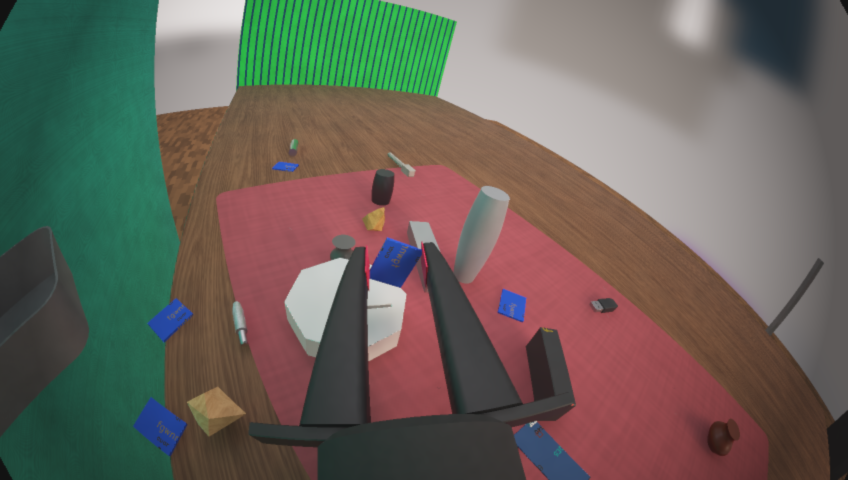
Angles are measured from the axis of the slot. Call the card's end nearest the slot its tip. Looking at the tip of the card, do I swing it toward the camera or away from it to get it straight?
Away
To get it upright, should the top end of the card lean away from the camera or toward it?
toward
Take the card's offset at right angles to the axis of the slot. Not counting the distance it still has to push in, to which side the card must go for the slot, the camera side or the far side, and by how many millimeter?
To the camera side, 6 mm.
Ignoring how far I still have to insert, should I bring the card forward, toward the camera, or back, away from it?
I should bring it forward.
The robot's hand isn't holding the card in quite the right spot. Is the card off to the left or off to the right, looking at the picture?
It's off to the right.
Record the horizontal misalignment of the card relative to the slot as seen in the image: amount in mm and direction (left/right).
3 mm right
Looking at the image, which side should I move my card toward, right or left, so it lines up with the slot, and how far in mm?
Left, 3 mm
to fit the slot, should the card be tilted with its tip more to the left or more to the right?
right
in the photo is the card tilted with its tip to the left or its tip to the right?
left
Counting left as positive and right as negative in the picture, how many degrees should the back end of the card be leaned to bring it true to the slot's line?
16°
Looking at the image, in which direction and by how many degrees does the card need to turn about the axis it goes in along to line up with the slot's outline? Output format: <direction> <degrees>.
counterclockwise 11
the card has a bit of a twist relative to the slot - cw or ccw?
cw
